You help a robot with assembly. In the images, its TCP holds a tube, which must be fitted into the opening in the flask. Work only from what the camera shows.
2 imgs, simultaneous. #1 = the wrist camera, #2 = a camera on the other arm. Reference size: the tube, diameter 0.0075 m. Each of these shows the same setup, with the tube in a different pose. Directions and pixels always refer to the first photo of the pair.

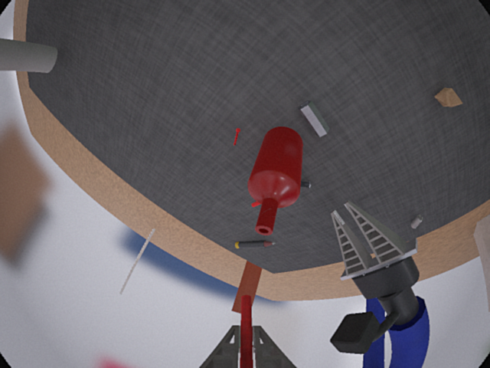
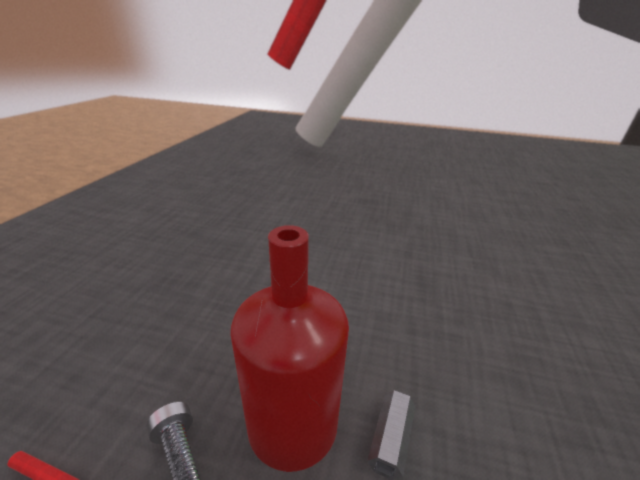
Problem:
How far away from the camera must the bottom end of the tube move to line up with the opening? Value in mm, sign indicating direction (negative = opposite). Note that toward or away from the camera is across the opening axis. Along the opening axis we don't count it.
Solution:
-2
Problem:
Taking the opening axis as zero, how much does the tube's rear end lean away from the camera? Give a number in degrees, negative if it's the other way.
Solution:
-29

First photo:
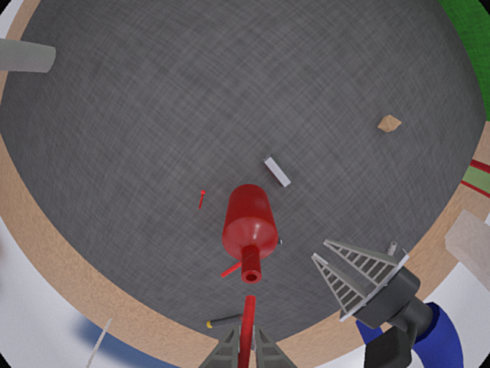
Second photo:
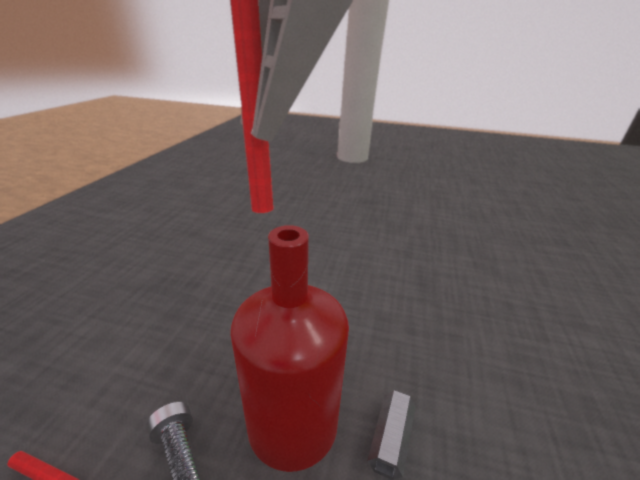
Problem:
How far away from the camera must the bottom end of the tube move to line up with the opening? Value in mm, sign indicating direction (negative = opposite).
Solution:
-9
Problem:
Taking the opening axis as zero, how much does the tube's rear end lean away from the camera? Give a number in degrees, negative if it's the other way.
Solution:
-1

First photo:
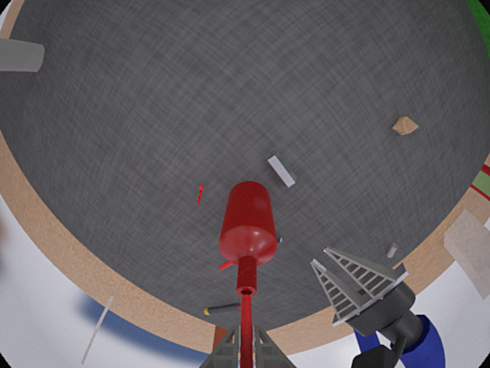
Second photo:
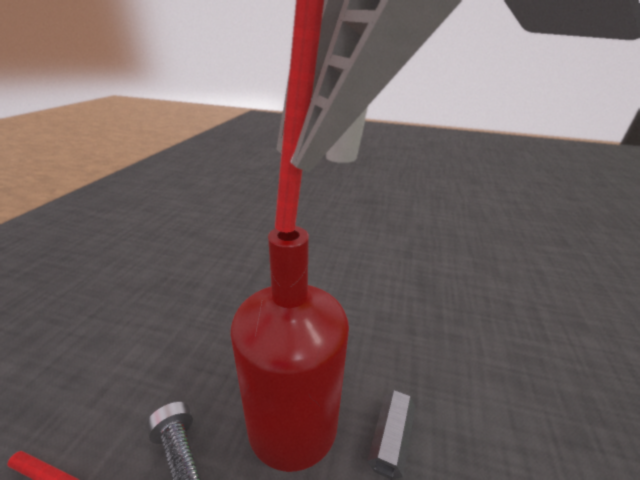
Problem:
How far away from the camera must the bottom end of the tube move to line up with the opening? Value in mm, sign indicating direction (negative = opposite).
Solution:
-1
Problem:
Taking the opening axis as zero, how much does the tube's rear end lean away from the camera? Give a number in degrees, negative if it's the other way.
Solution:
-7

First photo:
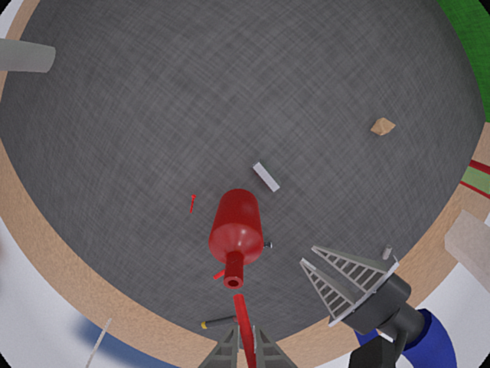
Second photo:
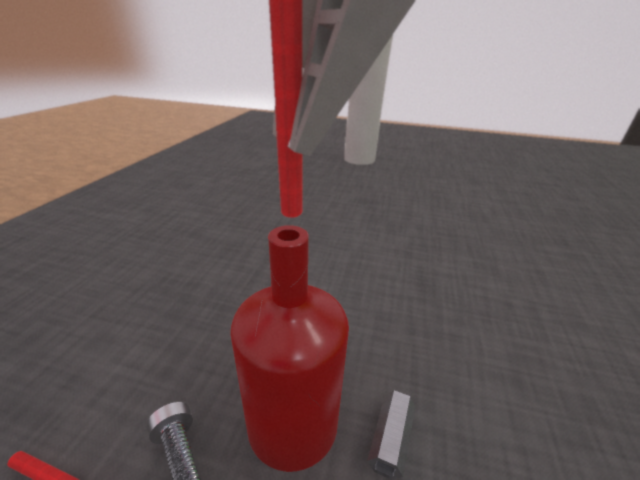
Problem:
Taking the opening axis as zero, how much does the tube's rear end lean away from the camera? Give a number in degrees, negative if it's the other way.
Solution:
5

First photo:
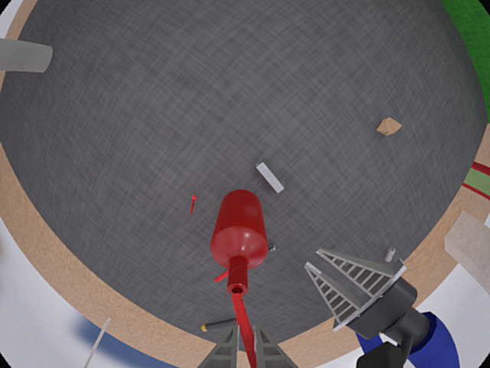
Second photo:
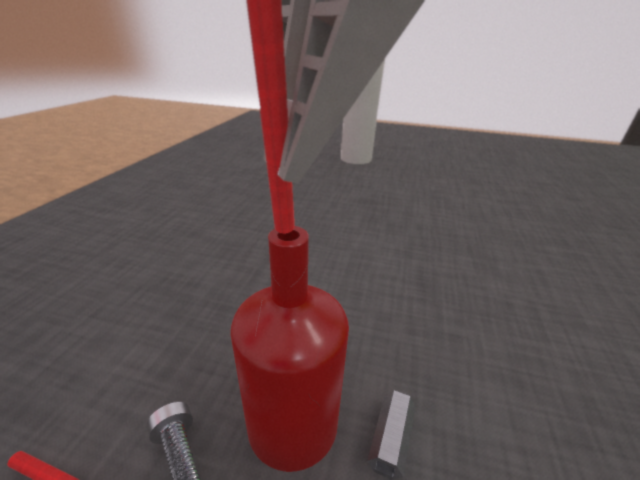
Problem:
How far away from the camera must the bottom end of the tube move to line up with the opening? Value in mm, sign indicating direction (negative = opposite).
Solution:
-1
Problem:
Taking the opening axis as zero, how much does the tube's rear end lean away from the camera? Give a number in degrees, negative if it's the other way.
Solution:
8
